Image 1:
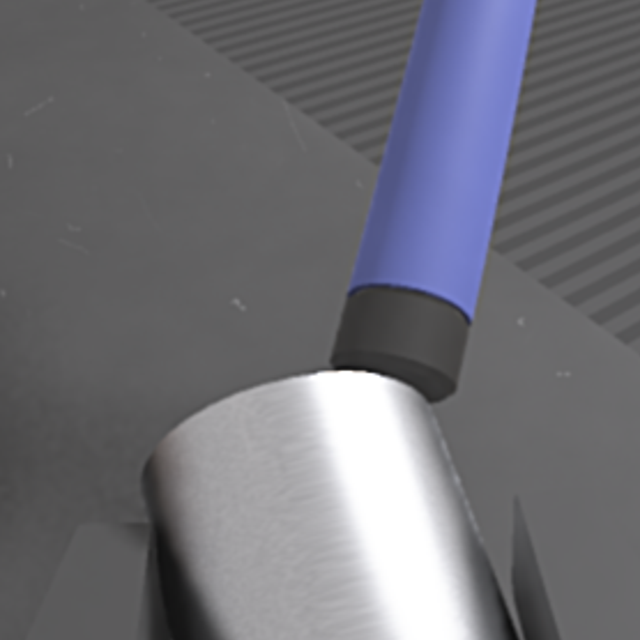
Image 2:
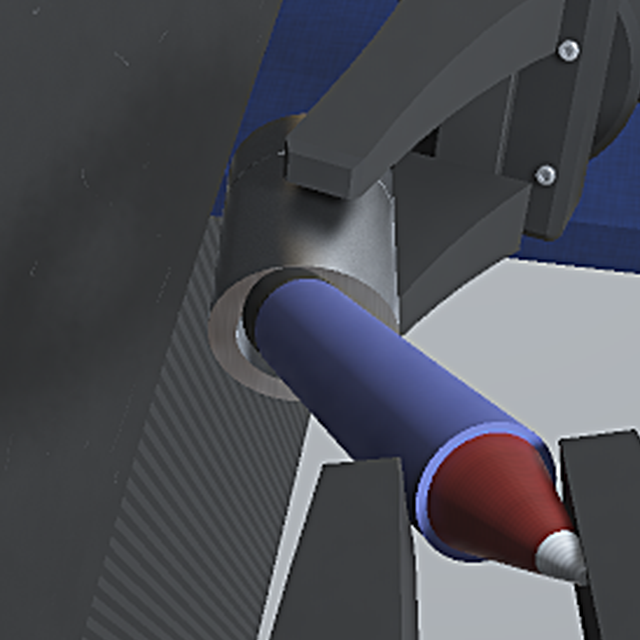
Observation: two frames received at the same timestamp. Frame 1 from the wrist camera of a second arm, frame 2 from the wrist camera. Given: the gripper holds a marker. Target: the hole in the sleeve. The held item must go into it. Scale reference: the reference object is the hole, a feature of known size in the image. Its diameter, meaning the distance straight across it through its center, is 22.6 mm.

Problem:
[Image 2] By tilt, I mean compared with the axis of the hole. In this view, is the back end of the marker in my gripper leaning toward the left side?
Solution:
No
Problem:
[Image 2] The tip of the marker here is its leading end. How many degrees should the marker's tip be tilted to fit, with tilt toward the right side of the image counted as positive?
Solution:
16.4°
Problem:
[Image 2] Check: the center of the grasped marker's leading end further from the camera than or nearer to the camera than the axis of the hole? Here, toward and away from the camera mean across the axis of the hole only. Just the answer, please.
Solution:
Nearer
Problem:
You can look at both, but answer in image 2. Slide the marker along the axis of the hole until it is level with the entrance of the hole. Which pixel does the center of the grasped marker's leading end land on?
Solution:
(290, 275)
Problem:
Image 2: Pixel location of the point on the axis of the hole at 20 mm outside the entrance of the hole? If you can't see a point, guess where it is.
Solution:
(300, 427)
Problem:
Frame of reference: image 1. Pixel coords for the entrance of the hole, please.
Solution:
(290, 464)
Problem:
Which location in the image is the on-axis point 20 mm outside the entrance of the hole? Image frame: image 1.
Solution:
(249, 320)
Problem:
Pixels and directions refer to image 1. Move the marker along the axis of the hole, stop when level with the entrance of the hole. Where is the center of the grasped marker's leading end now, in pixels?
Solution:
(414, 447)
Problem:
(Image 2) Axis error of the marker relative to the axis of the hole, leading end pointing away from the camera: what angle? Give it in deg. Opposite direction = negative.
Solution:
29.8
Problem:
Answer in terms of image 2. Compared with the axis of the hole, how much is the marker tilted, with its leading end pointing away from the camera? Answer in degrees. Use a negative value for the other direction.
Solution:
29.8
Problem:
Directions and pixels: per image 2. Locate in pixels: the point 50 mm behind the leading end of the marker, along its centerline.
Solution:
(403, 419)
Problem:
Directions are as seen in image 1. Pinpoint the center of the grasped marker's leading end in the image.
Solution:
(390, 384)
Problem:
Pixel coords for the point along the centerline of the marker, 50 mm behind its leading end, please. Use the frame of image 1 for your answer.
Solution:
(472, 33)
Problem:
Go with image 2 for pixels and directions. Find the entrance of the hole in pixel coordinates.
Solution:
(303, 337)
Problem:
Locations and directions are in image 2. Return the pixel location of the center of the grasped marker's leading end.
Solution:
(288, 313)
